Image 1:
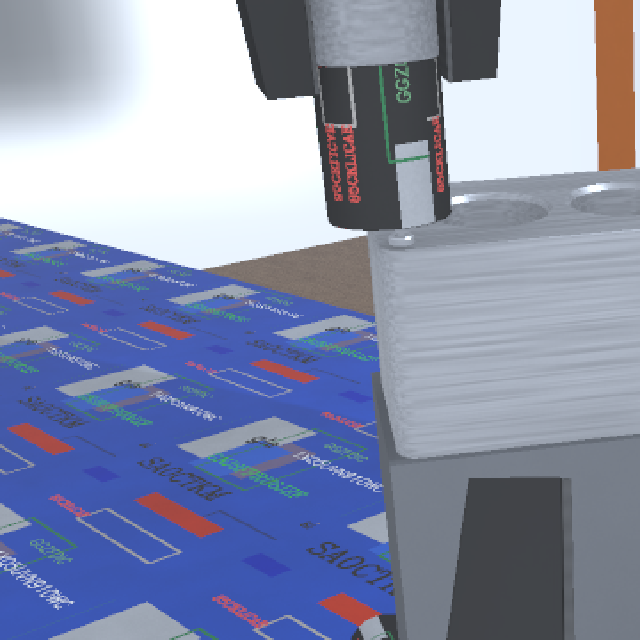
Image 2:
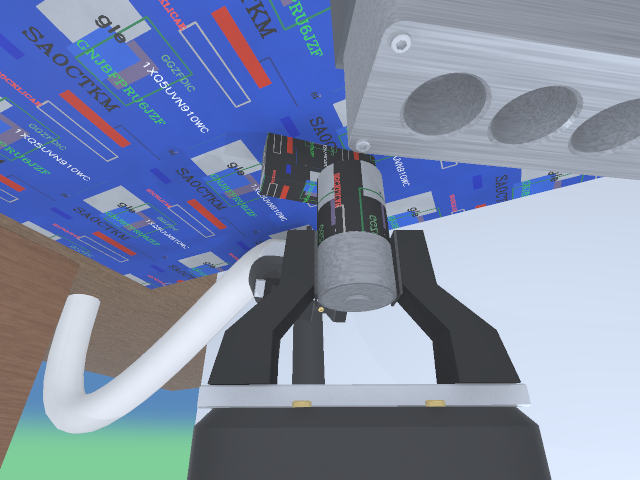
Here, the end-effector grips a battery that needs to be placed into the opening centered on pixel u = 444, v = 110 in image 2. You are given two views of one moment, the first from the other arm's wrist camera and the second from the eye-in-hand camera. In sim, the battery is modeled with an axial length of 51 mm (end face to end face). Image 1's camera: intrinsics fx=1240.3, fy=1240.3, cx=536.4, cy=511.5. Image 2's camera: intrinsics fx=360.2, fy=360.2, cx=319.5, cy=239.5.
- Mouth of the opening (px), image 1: (490, 209)
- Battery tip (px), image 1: (390, 217)
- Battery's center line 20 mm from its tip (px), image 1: (380, 119)
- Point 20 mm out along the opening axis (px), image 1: (486, 124)
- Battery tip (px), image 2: (349, 181)
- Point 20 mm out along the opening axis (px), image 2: (454, 156)
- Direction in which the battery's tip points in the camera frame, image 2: [-0.01, -0.86, 0.51]
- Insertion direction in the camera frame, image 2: [-0.01, -0.89, 0.45]
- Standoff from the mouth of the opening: 9.3 mm
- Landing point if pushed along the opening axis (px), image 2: (348, 163)
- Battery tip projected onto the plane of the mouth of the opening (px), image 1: (393, 260)

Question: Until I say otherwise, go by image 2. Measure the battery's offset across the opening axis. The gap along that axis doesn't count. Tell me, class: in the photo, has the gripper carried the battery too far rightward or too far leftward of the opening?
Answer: It has carried it too far leftward.

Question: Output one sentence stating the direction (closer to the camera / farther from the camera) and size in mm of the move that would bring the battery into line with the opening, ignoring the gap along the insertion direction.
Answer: Move it 19.0 mm closer to the camera.

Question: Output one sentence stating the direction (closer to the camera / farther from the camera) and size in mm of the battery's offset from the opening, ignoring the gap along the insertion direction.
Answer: The battery is 19.0 mm farther from the camera.

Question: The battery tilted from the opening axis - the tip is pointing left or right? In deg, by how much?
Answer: 1° left

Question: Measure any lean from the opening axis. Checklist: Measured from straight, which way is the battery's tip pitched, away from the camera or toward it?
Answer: The tip is pitched 4° away from the camera.

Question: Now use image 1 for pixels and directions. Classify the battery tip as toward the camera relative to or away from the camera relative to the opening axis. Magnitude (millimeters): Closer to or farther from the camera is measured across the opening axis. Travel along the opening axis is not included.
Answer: 35.0 mm toward

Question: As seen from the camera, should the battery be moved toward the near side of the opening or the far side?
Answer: far
